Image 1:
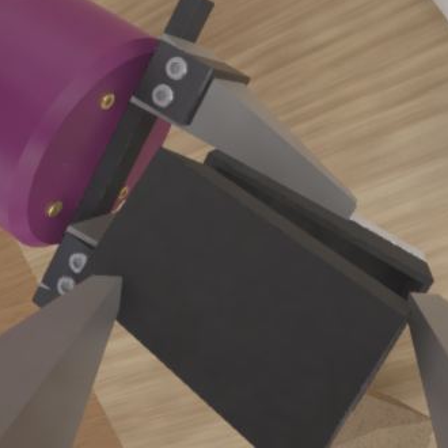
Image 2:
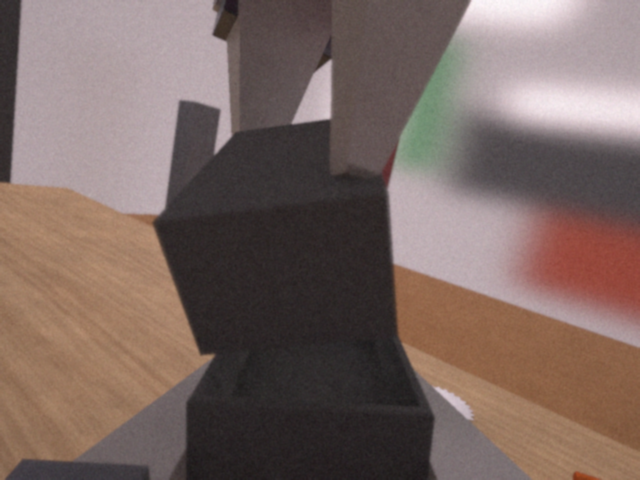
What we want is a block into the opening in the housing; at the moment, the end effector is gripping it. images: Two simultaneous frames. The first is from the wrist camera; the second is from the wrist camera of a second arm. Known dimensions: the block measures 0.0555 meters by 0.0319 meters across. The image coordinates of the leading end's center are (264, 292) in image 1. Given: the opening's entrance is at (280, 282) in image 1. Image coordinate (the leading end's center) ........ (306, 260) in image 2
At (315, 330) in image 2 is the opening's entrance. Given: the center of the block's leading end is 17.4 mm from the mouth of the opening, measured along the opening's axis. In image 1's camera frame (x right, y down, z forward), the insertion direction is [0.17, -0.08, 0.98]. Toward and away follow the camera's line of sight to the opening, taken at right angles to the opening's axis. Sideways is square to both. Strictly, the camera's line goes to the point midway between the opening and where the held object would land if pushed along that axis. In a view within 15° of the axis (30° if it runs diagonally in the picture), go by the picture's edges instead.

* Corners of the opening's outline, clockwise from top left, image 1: (211, 162), (423, 283), (350, 402), (148, 280)
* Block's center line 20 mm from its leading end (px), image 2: (290, 172)
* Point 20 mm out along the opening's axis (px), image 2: (320, 246)
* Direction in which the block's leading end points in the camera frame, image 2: [0.14, 0.88, 0.46]
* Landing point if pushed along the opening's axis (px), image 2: (302, 335)
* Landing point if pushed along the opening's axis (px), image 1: (275, 266)
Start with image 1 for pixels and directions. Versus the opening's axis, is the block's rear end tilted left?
Yes
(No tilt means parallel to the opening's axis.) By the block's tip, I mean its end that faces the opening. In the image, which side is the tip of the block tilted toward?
Right
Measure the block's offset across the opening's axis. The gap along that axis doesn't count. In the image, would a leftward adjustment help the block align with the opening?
No
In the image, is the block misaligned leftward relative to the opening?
Yes
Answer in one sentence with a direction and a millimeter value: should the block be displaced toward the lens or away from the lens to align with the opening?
It should be displaced 3.2 mm away from the lens.
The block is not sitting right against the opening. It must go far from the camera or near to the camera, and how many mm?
Far from the camera, by 3.2 mm.
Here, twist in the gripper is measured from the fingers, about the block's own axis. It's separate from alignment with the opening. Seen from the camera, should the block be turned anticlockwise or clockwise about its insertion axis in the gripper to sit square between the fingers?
Anticlockwise
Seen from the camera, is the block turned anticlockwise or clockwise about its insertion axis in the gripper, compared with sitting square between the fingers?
Clockwise
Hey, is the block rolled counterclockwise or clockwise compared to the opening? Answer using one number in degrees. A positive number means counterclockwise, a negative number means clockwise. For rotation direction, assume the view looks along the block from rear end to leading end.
-1
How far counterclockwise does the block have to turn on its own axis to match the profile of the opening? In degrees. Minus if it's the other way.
+1
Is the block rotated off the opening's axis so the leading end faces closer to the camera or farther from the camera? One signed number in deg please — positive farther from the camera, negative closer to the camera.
+14
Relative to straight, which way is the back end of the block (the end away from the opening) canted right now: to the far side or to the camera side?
Camera side
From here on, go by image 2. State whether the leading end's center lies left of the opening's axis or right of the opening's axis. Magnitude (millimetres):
Left, 2.9 mm
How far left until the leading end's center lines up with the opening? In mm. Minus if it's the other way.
-2.9
